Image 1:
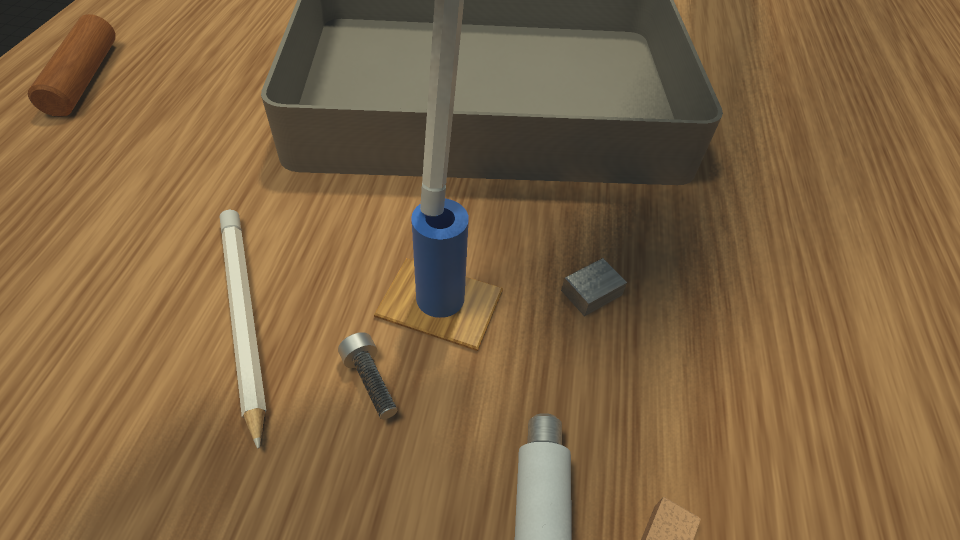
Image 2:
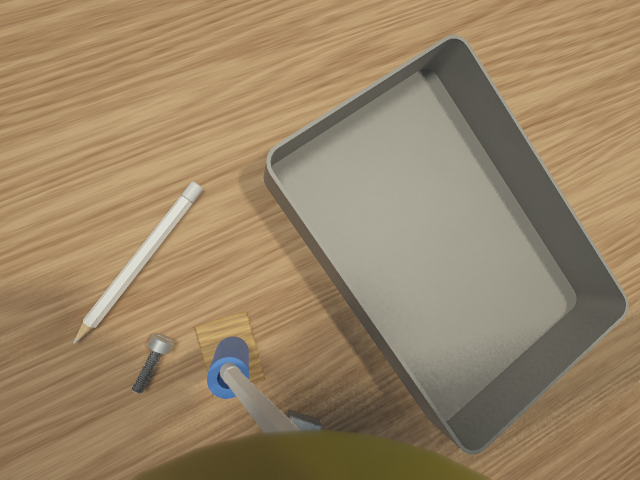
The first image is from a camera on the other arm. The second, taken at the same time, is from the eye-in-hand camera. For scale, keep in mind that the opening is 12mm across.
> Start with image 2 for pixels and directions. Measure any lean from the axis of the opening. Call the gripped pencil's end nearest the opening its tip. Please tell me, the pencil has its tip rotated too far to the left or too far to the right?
Too far to the left.
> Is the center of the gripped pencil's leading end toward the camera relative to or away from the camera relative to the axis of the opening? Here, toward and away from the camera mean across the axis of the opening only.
toward
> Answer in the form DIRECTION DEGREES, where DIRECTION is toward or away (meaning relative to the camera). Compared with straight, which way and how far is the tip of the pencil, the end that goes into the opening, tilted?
away 6
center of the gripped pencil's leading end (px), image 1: (431, 211)
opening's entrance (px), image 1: (440, 218)
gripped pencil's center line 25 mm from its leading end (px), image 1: (436, 155)
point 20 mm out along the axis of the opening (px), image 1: (440, 180)
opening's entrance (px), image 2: (228, 377)
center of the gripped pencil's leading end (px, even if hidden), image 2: (228, 370)
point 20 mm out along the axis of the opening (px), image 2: (226, 390)
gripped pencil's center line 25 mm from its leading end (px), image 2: (237, 381)
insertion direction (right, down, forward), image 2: [-0.19, 0.05, 0.98]
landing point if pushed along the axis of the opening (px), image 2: (228, 370)
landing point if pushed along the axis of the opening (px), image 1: (431, 213)
